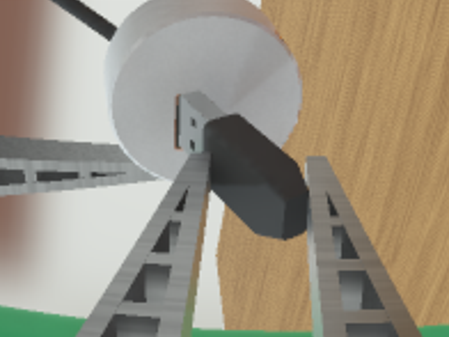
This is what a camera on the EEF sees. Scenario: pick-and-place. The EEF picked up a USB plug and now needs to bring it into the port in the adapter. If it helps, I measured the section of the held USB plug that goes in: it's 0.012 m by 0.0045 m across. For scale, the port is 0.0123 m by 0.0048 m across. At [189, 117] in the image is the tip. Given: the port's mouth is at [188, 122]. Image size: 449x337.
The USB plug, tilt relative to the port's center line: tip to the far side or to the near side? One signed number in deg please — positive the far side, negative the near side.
-9.3

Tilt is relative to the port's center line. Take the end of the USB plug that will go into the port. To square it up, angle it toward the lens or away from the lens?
Away from the lens

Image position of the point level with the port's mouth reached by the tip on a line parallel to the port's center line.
[187, 112]

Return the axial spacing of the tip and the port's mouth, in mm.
2

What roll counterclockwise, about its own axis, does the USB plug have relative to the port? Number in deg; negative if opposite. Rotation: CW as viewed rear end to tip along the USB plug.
+2.3

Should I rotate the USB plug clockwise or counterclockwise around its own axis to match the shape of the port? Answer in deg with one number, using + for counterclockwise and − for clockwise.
-2.3

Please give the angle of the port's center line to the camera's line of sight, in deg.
29.2

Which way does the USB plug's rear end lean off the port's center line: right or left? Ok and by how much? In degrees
18.3° right

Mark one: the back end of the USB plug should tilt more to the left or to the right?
left

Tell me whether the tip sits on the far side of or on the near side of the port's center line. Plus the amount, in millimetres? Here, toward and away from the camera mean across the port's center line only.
2 mm to the near side

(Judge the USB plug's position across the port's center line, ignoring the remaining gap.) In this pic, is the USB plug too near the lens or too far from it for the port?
Too near

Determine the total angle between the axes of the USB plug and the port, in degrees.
20.4

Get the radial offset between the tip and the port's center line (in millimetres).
2
